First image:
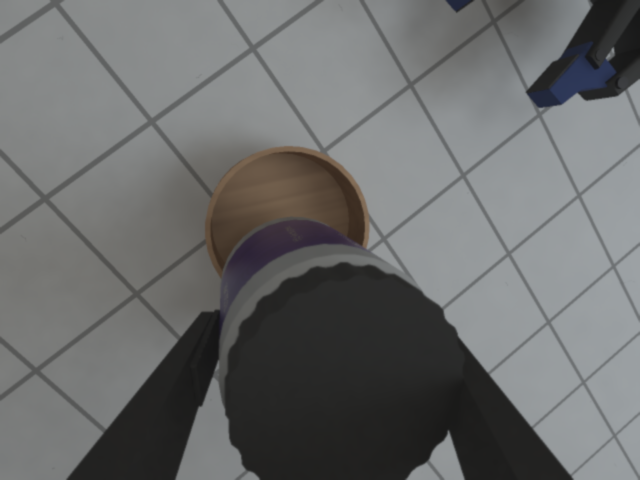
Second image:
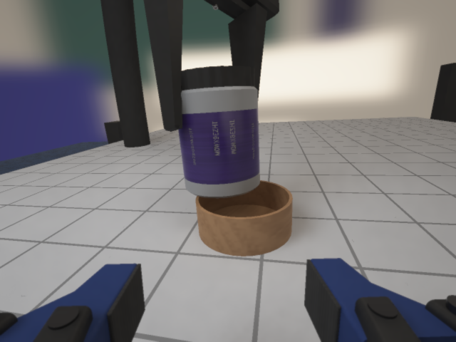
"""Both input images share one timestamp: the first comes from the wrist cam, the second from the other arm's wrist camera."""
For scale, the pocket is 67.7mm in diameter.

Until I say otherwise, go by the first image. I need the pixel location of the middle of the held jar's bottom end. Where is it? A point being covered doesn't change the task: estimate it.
(292, 285)
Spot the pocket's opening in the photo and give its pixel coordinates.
(291, 231)
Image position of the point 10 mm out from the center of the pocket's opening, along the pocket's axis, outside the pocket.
(295, 234)
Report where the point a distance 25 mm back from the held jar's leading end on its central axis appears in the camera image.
(303, 305)
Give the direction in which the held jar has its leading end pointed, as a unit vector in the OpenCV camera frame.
[-0.23, -0.19, 0.95]
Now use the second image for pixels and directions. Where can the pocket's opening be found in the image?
(243, 195)
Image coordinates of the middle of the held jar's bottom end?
(222, 184)
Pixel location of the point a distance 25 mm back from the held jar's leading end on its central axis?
(220, 155)
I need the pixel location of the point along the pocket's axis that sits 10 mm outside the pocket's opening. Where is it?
(242, 182)
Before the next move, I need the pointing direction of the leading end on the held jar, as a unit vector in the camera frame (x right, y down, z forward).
[0.07, 0.96, 0.28]
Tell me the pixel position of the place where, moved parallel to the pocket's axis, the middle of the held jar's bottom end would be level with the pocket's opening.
(223, 188)
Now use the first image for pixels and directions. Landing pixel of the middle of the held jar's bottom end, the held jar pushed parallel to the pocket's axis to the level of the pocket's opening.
(291, 283)
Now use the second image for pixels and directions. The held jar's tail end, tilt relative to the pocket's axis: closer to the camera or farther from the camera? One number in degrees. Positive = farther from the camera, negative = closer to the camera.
1.0
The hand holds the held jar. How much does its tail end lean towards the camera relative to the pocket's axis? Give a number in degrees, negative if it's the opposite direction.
-1.0
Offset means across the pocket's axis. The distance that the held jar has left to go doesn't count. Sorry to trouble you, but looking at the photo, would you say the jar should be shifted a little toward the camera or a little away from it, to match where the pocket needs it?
toward
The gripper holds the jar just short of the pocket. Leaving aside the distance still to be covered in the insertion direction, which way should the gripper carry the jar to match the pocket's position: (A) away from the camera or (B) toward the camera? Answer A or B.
B
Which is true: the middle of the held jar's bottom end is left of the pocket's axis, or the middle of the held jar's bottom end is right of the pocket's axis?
left
